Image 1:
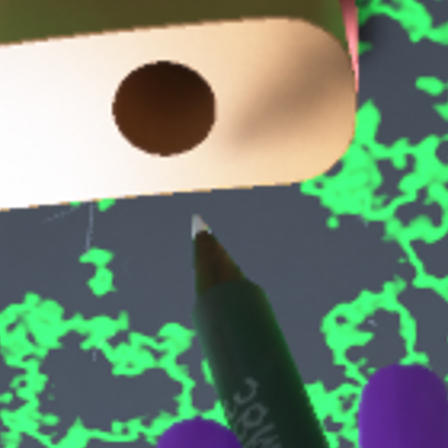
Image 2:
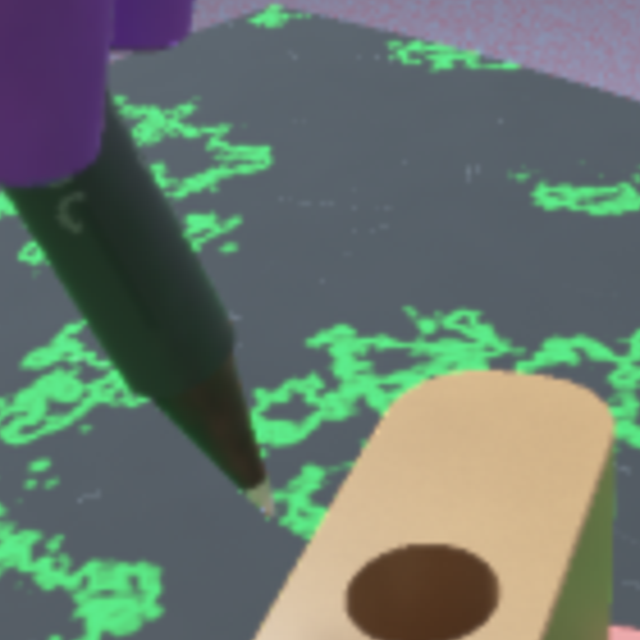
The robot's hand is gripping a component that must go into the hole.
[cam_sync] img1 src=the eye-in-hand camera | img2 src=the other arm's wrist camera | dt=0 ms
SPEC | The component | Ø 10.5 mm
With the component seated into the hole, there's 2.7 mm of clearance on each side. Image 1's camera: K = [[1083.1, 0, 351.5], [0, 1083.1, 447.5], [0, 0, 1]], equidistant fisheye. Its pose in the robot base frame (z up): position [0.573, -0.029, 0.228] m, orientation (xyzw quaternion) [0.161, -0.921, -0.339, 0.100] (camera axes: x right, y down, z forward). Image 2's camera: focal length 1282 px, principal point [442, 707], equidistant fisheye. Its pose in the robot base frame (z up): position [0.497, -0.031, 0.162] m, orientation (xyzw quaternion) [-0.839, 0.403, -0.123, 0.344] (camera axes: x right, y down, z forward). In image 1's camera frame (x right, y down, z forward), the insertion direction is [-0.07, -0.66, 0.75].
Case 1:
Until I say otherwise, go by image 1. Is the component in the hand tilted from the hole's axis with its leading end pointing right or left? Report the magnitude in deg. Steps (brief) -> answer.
Leading end at [195, 217]
30 mm back along its center line: [244, 347]
If it were straight, that would be at [184, 332]
The difference has a component of 61.8 px right
At about 7.82 px/mm, that's 61.8 / 7.82 = 7.9 mm
Its back end leans asin(7.9 / 30) = 15° that way, so its leading end points left
So: Left, 15°
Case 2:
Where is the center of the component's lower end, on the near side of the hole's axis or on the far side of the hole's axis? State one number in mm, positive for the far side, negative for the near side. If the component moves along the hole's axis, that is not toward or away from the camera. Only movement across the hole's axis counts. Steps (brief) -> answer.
Image 1: leading end at [195, 217], hole at [164, 109]
Image 2: leading end at [272, 514], hole at [422, 593]
Let g be the gap along the axis, d the offset away from image 1's camera, and s the offset to the right in image 1
s ≈ 6.8 mm
In image 1 it looks 15.0 mm out along the axis: 0.4 g + 0.92 d - 0.05 s = 15.0
In image 2 it looks 9.3 mm out along the axis: 0.74 g + 0.39 d - 0.55 s = 9.3
Solving: g = 11.5 mm, d = 11.7 mm
So: 11.7
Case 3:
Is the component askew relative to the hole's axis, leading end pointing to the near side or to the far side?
Near side
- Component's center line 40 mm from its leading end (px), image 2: [88, 196]
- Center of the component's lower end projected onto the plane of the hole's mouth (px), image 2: [290, 600]
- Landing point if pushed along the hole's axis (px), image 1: [198, 182]
